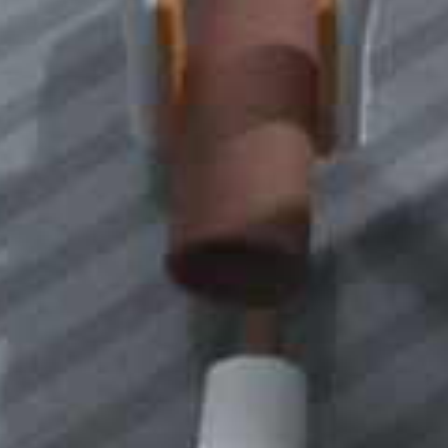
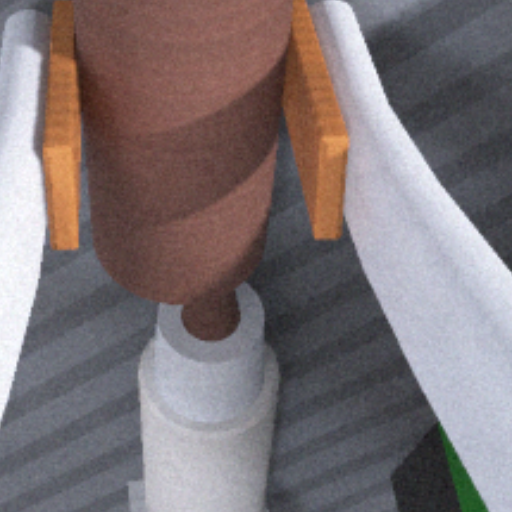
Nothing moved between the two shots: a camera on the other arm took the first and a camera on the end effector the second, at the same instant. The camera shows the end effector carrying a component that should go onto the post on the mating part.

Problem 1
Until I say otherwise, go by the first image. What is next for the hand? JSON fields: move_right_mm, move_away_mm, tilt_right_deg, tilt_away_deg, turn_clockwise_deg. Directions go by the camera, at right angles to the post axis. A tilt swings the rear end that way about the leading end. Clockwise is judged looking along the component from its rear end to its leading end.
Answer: {"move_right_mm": 3.5, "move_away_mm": -1.2, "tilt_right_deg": -1, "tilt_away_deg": 0, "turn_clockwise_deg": 0}

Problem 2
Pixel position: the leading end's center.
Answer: x=236, y=272

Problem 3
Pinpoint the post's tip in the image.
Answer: x=261, y=317

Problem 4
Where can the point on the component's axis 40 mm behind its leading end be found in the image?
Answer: x=255, y=21

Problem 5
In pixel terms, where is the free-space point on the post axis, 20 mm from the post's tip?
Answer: x=268, y=183

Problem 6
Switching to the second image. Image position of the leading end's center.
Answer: x=179, y=230

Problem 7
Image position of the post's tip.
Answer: x=212, y=273

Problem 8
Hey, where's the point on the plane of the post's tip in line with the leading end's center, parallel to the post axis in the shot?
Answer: x=179, y=267

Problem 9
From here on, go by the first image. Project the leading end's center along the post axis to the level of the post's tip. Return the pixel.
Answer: x=233, y=320

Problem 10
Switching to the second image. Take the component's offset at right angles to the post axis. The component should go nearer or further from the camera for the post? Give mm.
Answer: Nearer, 1 mm.
